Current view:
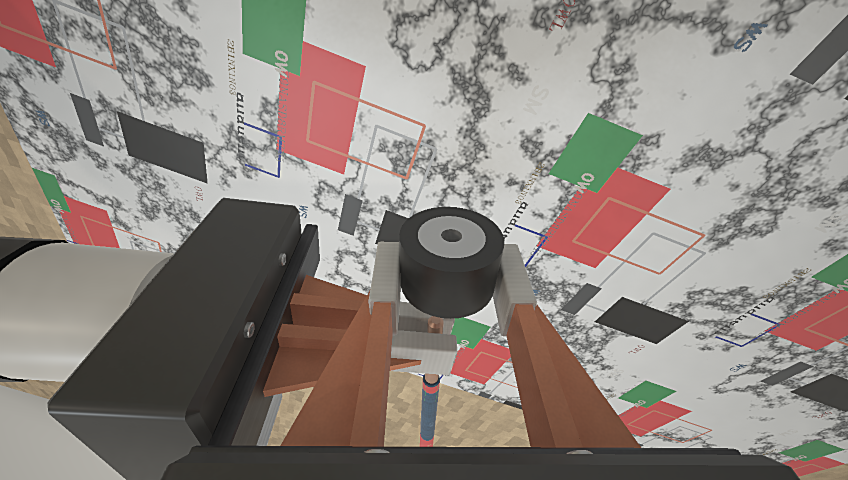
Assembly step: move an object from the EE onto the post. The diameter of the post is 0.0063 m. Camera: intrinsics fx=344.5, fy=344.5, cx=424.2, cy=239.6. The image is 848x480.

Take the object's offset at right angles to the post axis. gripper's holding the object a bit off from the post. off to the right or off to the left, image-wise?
to the right
